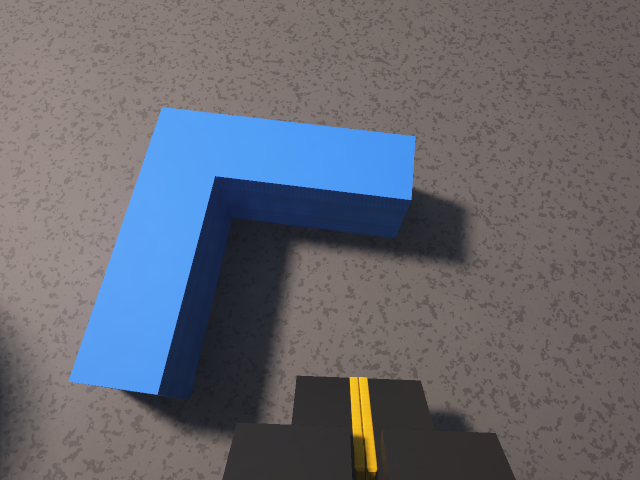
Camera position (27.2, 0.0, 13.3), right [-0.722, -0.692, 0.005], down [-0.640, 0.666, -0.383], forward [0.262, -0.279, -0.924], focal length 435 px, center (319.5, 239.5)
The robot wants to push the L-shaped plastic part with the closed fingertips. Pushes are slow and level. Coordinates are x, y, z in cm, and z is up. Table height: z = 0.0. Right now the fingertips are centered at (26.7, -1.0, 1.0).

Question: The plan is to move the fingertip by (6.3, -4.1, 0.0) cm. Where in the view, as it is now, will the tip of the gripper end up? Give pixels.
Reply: (296, 166)

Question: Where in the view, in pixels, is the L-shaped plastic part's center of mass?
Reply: (235, 220)

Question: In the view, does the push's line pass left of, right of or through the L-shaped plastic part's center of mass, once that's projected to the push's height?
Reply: Right of it

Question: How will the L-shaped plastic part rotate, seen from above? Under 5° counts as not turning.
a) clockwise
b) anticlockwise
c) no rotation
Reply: b

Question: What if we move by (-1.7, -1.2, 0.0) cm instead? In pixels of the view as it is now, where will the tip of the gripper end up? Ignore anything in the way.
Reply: (434, 414)
